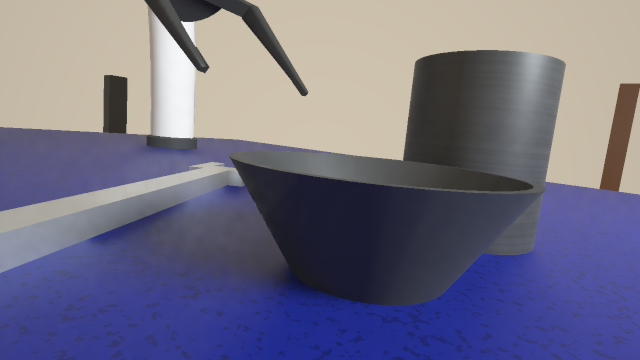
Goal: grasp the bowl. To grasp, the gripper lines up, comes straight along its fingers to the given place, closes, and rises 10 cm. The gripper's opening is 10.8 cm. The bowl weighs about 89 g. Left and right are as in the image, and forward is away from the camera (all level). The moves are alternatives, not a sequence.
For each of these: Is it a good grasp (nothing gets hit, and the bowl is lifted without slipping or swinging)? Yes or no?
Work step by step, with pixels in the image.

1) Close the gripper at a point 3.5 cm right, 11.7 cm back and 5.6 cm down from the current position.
Open fingertips: [196, 195] and [346, 176]
Their height above the table: 3.1 cm
Way in: clear.
The fingers overlap it by 2.1 cm from their tips.
They meet a corner or a slope.
That's too steep for friction to hold.
Answer: No

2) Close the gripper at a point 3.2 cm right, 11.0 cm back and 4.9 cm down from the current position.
Open fingertips: [196, 172] and [342, 163]
Their height above the table: 3.8 cm
Way in: clear.
The fingers overlap it by 1.1 cm from their tips.
They meet a corner or a slope.
That's too steep for friction to hold.
Answer: No
